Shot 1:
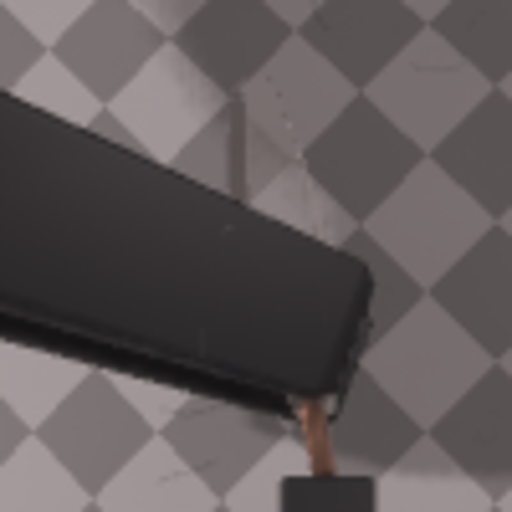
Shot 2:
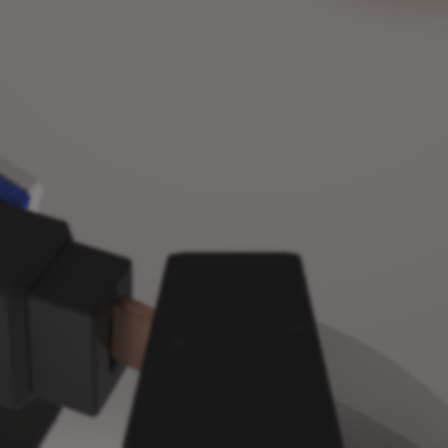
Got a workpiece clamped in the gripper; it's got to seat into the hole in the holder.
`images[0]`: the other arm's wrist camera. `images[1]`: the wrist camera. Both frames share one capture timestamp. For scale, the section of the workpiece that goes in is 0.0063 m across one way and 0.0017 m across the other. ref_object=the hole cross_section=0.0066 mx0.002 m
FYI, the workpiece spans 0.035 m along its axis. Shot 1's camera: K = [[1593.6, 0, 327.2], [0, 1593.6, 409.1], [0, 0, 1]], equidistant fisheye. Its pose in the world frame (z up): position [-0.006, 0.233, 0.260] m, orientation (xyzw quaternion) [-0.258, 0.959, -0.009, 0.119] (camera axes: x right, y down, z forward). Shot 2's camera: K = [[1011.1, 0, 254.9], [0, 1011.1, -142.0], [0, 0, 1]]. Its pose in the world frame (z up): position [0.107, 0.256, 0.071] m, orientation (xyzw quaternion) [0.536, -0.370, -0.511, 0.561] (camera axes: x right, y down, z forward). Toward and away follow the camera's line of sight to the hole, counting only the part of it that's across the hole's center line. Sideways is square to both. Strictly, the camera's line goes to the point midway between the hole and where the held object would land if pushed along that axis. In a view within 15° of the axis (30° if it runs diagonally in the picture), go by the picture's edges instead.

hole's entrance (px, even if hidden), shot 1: [327, 481]
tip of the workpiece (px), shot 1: [325, 478]
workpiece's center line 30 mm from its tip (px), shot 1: [265, 141]
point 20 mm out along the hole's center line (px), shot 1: [327, 244]
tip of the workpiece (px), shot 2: [118, 326]
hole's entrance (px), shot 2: [115, 338]
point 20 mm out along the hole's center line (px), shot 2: [323, 407]
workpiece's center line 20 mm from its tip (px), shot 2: [312, 420]
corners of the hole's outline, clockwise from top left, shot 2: [120, 302], [121, 357], [111, 373], [110, 318]
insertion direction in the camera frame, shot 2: [-0.94, -0.16, 0.31]
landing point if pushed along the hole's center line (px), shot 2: [114, 325]
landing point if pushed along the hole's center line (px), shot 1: [325, 482]
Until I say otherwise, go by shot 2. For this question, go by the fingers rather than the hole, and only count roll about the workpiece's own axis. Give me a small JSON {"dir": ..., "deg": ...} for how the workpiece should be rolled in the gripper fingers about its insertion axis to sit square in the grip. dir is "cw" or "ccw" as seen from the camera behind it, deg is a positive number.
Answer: {"dir": "ccw", "deg": 4}
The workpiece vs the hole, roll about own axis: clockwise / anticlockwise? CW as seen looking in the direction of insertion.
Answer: clockwise
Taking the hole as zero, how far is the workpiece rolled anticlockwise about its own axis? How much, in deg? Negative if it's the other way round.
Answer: -5
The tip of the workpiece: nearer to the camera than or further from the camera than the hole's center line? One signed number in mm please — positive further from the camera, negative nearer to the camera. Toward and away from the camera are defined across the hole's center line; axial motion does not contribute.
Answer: -1
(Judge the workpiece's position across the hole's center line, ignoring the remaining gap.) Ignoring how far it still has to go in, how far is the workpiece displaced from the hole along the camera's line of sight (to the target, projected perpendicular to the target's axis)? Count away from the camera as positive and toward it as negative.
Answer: -1 mm
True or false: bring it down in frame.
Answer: True
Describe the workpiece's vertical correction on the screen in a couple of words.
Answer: Move it down
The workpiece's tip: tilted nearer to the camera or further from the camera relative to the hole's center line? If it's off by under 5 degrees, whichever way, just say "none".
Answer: further
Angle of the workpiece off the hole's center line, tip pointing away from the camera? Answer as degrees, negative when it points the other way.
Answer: 8
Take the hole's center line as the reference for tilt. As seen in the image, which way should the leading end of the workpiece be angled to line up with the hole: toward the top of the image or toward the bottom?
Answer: bottom
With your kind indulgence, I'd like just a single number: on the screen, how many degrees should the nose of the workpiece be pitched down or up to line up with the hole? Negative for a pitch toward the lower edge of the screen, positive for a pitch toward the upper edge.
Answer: -6°
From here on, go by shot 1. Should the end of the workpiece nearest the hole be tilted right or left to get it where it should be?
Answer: left
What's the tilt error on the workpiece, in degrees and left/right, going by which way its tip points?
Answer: 10° right
